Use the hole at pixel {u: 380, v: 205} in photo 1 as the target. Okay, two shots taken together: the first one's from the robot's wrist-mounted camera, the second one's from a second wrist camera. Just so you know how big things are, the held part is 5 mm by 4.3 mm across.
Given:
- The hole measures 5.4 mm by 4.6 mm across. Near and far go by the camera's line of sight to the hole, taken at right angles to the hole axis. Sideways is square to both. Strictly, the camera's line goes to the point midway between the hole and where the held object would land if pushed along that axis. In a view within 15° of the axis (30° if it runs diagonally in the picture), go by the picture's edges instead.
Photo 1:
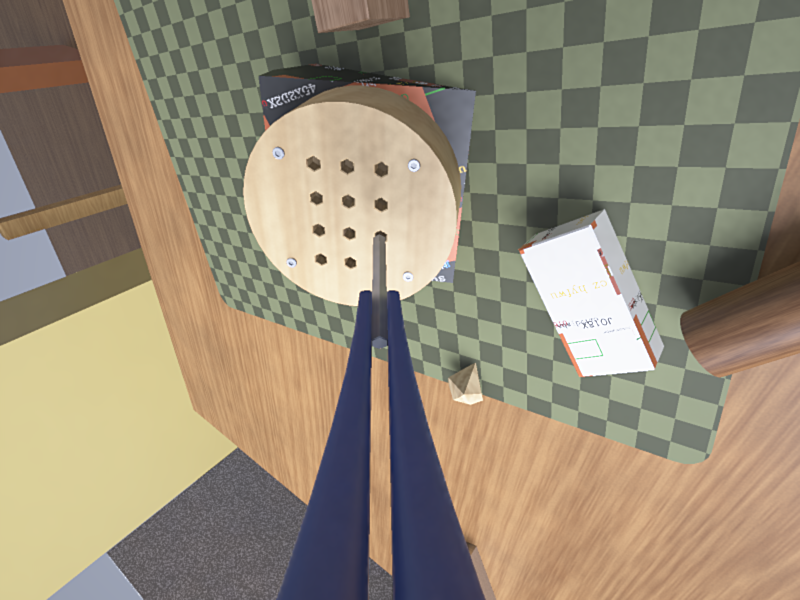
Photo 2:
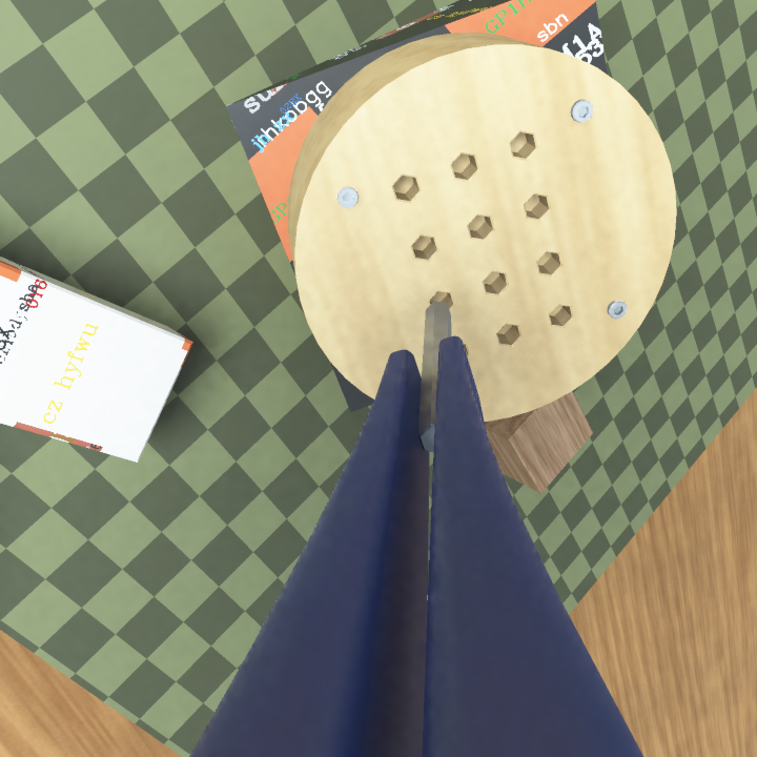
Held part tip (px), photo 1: (379, 240)
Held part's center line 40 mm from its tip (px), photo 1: (379, 322)
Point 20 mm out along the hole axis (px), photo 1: (368, 229)
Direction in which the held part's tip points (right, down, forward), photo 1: [-0.04, -0.66, 0.75]
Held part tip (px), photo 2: (438, 312)
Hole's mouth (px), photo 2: (441, 303)
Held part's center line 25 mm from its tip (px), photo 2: (437, 368)
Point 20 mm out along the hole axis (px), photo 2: (465, 344)
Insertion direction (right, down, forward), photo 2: [-0.15, -0.47, 0.87]
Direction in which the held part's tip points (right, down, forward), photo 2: [0.08, -0.44, 0.90]
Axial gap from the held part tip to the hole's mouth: 15 mm
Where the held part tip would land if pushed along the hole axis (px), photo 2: (422, 282)
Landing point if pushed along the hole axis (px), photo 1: (387, 220)
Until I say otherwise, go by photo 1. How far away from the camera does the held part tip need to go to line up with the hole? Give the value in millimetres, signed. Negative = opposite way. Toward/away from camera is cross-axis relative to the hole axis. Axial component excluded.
-4
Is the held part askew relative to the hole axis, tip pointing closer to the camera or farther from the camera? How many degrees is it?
Closer, 1°
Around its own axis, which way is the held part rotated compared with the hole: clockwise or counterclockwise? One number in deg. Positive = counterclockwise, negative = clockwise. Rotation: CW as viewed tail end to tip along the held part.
0
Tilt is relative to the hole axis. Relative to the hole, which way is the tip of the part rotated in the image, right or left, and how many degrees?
Left, 13 degrees
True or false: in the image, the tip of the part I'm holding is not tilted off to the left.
False
